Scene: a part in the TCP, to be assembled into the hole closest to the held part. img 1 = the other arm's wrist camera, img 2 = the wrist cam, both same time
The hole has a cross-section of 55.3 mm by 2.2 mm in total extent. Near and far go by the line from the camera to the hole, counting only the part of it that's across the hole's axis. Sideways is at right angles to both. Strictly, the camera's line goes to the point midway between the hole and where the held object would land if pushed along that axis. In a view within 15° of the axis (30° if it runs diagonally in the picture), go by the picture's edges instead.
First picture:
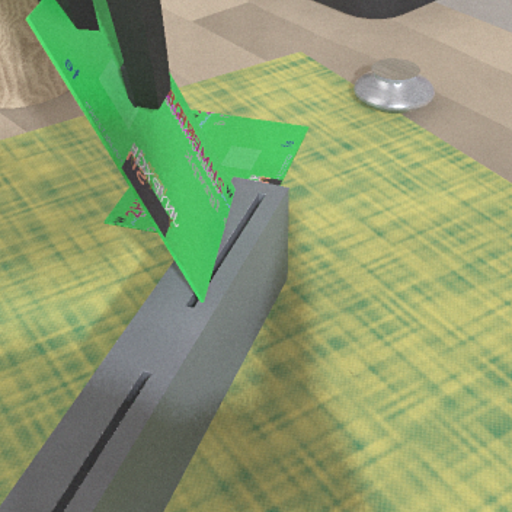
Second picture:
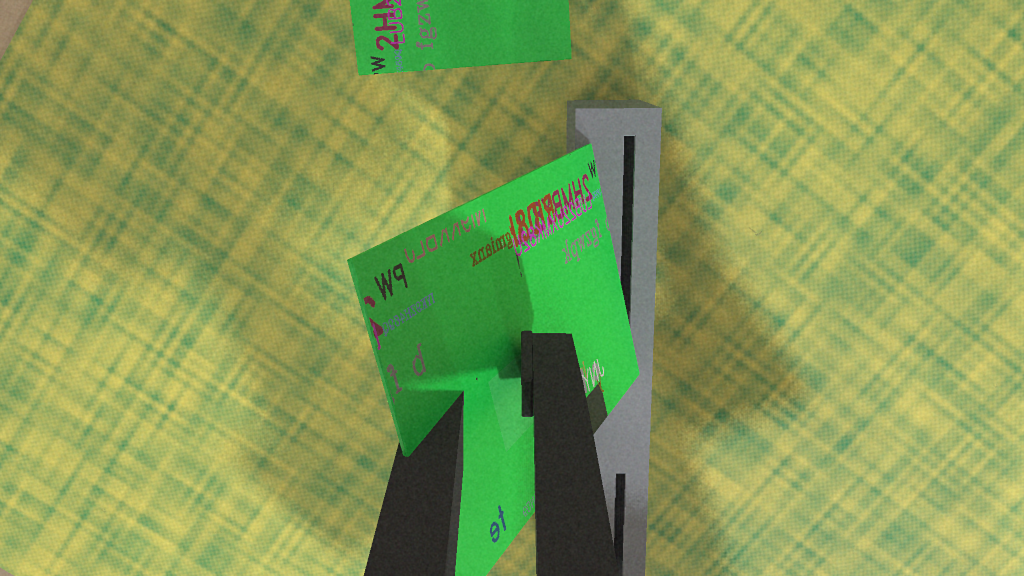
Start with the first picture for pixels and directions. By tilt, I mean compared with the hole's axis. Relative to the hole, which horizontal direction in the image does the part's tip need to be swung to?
Left
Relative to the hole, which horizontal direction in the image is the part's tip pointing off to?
Right
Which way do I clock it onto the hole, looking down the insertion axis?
Clockwise
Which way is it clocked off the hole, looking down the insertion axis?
Counterclockwise
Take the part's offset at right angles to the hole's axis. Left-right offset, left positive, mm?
2 mm
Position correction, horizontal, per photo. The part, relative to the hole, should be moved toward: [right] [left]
Right
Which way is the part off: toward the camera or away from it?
Away from the camera, 1 mm.
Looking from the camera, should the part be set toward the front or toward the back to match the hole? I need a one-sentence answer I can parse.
It should be set toward the front.
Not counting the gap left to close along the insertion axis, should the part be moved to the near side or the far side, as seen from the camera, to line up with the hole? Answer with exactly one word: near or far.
near
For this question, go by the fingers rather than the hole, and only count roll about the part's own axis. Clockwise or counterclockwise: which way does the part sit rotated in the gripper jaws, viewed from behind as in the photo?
Counterclockwise
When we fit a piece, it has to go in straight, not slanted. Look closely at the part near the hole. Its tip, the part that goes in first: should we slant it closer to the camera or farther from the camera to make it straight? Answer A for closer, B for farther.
B
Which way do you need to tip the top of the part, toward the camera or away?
toward
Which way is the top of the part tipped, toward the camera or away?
away
